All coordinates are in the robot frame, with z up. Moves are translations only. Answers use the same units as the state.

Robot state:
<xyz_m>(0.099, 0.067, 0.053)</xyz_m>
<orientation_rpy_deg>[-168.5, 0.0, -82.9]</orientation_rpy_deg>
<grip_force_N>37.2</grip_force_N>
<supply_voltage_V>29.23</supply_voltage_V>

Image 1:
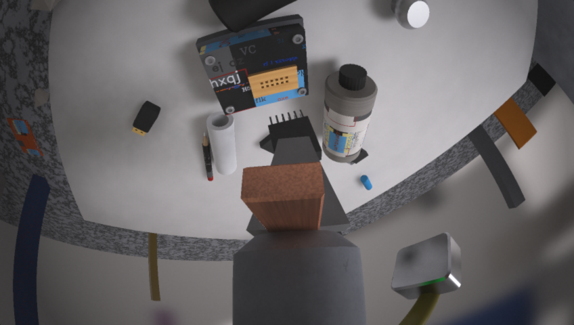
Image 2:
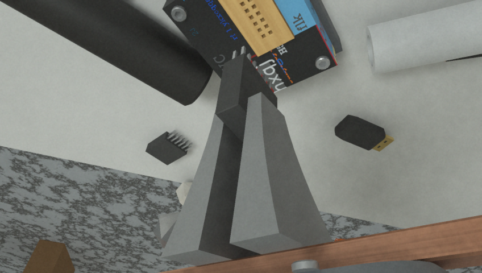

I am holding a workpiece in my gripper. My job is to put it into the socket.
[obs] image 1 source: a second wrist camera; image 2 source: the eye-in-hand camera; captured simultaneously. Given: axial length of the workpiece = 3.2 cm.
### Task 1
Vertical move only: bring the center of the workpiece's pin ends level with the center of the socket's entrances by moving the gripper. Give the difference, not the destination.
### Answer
(0.000, 0.000, -0.035)
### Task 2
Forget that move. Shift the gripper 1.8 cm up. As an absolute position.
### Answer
(0.099, 0.067, 0.071)
